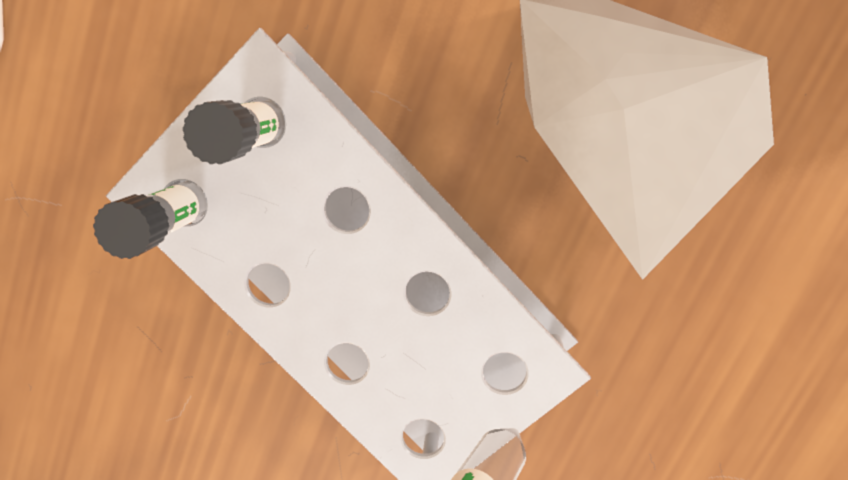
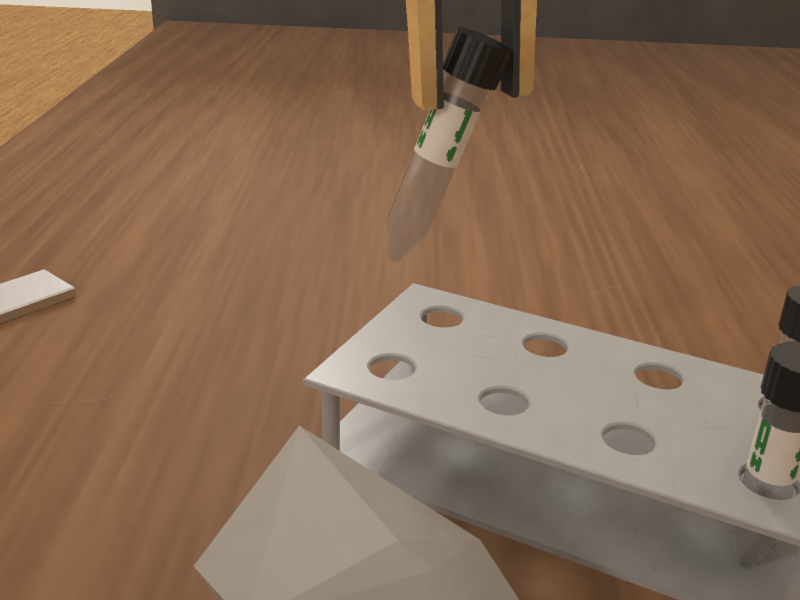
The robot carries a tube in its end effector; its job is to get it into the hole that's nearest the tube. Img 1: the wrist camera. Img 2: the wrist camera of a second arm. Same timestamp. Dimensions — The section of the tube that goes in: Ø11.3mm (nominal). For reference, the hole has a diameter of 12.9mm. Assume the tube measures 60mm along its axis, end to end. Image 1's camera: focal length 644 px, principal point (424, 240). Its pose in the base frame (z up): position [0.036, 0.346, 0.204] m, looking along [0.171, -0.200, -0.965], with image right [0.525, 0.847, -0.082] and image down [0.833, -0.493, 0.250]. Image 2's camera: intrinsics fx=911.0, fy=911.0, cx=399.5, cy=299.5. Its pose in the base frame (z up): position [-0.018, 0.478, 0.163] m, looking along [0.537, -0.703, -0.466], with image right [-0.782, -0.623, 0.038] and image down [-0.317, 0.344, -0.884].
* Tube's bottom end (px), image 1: (513, 433)
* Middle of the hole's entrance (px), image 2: (392, 366)
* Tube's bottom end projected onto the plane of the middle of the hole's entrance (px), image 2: (388, 366)
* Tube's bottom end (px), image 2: (392, 259)
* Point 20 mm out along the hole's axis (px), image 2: (394, 302)
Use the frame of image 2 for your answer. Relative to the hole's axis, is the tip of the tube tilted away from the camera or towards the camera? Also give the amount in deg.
Towards, 2°
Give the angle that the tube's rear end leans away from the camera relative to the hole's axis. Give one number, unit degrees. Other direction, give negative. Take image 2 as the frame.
2
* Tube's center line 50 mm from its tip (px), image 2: (468, 79)
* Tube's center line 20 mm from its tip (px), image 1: (489, 472)
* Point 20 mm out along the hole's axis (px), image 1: (507, 407)
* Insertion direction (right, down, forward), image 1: [0.08, -0.25, 0.96]
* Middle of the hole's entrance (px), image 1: (504, 373)
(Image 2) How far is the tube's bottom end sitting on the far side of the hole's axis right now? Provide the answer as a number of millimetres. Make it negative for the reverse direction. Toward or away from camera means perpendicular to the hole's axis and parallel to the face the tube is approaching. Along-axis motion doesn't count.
-0.4
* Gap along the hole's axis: 32.8 mm
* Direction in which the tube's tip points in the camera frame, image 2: [-0.36, 0.84, 0.41]
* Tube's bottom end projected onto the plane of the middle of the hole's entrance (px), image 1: (508, 373)
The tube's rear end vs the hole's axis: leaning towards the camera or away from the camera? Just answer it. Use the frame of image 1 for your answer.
Towards
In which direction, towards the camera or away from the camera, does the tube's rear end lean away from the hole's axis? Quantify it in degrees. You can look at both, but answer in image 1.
Towards, 7°
